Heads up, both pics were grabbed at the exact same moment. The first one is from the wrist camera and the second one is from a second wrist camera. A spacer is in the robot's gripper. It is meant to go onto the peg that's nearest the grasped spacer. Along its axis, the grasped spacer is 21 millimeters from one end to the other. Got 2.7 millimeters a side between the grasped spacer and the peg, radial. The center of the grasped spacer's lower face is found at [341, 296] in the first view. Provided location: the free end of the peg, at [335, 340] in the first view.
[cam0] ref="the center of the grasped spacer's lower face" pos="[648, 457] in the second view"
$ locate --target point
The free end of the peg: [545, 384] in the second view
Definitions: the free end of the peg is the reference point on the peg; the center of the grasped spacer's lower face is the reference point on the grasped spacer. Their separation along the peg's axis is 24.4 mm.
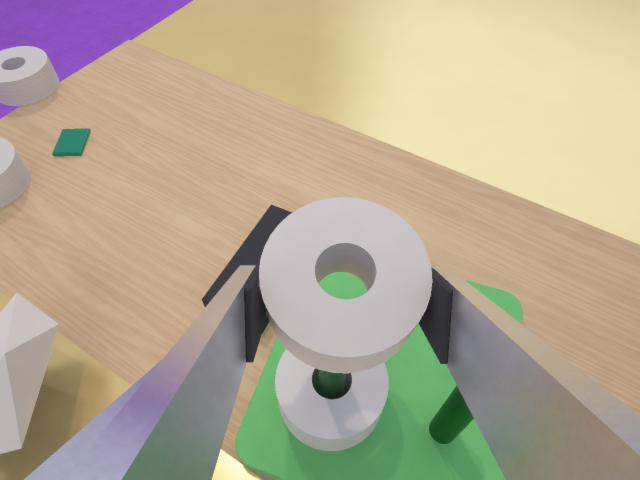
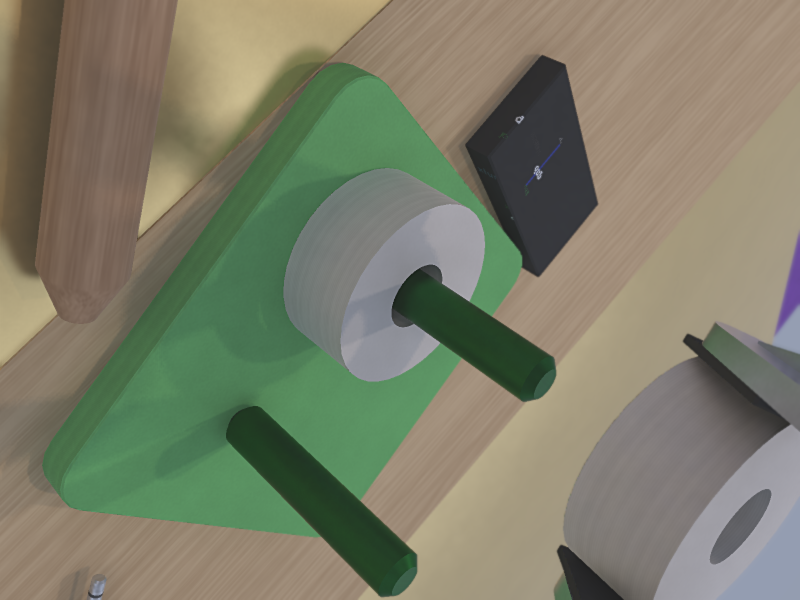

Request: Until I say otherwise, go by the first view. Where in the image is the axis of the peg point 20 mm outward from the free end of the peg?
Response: [337, 314]
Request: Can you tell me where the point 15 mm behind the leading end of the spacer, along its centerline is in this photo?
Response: [344, 278]
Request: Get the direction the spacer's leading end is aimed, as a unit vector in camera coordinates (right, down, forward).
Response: [-0.01, 0.46, 0.89]
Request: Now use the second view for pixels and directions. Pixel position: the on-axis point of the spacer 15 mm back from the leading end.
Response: [713, 506]
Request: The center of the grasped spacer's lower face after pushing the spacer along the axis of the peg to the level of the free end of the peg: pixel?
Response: [550, 389]
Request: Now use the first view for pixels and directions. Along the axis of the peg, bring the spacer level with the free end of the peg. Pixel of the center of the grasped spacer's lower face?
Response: [338, 330]
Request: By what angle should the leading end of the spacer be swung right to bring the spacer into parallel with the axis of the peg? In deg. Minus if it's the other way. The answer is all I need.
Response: 1
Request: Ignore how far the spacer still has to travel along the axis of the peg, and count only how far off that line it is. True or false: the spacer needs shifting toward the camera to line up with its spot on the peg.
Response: True
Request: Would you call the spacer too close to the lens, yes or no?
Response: No
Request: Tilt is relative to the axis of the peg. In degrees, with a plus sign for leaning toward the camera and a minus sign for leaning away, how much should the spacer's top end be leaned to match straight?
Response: -9°
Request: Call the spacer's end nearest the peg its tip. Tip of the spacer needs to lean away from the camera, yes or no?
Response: No
